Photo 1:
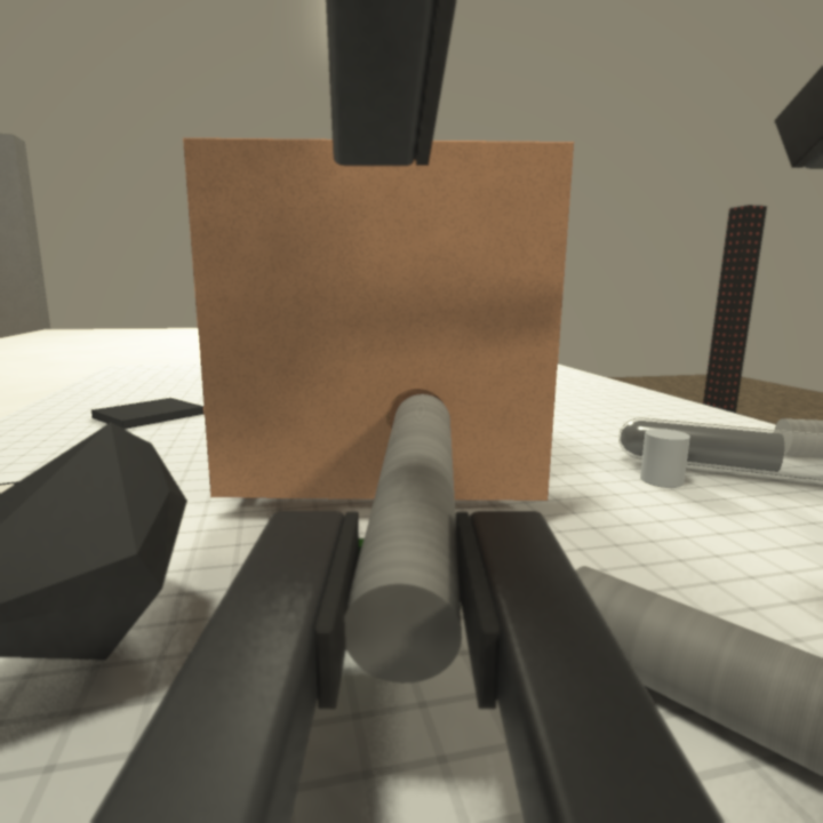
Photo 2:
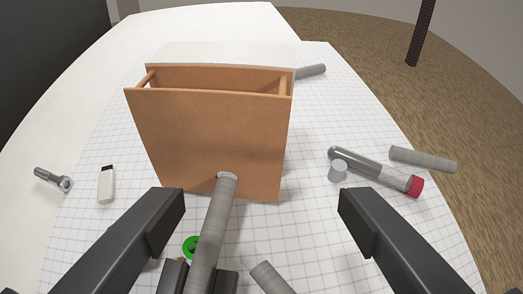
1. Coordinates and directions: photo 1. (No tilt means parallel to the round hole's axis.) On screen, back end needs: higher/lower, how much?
Higher, 5°
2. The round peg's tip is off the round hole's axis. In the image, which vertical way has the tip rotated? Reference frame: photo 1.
Up
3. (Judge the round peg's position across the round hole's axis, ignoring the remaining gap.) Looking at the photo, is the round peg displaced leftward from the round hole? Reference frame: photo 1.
No
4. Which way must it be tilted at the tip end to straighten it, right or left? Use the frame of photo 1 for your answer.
left
